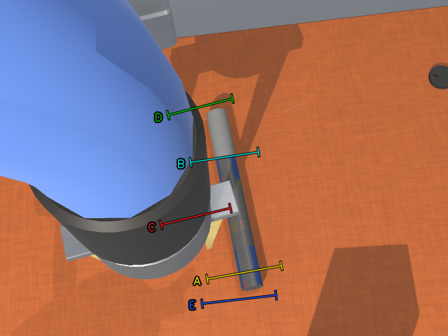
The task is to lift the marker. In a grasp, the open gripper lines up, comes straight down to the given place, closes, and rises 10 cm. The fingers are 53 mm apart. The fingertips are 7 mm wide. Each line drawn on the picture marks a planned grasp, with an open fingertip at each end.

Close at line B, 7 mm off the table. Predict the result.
It's held firmly, and lifts cleanly.
